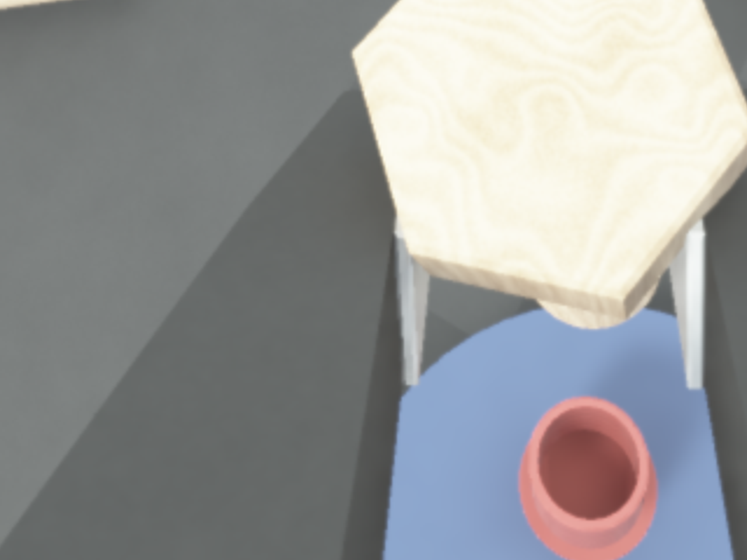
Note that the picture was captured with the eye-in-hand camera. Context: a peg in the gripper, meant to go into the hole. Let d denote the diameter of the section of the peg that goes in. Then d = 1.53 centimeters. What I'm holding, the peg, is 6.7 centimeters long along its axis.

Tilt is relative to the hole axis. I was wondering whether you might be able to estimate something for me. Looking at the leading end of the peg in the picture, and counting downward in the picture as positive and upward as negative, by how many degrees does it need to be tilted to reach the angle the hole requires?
+7°
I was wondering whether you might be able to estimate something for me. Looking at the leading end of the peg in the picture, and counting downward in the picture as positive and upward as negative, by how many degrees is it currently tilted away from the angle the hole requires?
-7°
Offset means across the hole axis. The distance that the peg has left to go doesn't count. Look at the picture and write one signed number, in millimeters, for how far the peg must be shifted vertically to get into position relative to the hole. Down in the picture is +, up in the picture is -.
+5 mm
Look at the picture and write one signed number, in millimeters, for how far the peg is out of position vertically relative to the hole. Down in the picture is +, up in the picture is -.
-5 mm
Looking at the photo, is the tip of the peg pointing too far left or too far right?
It's pointing too far right.
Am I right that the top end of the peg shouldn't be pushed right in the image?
No
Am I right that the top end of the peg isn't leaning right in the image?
Yes
